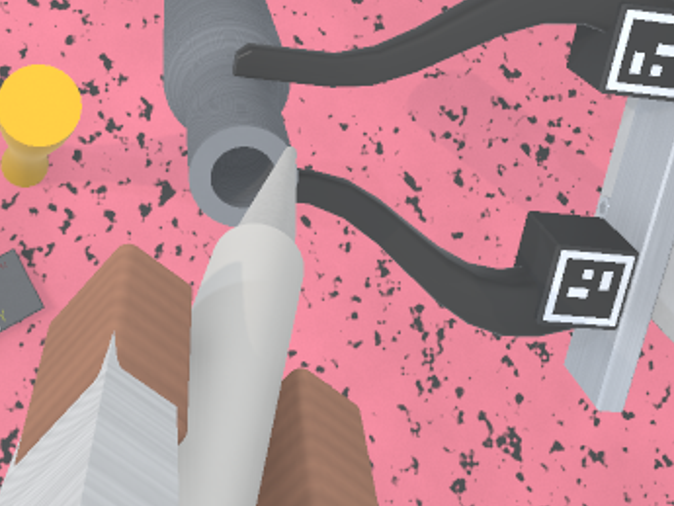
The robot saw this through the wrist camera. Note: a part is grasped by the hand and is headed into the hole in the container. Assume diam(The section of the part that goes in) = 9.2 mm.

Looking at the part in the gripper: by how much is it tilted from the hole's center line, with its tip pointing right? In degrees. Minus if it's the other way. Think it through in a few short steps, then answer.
Tip at (290, 151)
50 mm back along its center line: (240, 325)
If it were straight, that would be at (339, 318)
The difference has a component of 97.7 px left
At about 8.88 px/mm, that's 97.7 / 8.88 = 11.0 mm
Its rear end leans asin(11.0 / 50) = 13° that way, so its tip points right
Answer: 13

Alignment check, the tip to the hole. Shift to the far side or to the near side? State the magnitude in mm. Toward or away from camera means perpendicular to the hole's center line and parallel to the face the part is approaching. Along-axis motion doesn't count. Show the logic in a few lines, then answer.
Tip at (290, 151), hole at (243, 177)
Gap along the axis ≈ 1.5 mm
Pushed straight in, it lands at (289, 148)
Its miss has a component of 18.5 px to the near side
Scale that way ≈ 5.91 px/mm
Offset = 18.5 / 5.91 = 3.1 mm
Answer: Far side, 3.1 mm

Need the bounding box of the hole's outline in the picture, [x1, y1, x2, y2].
[210, 146, 276, 207]

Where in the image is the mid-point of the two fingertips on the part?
(206, 369)

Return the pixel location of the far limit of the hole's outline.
(250, 206)

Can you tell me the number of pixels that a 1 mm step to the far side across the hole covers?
5.9

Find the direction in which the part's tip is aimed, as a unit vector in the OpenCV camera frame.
[0.19, -0.28, 0.94]

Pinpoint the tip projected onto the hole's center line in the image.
(244, 181)
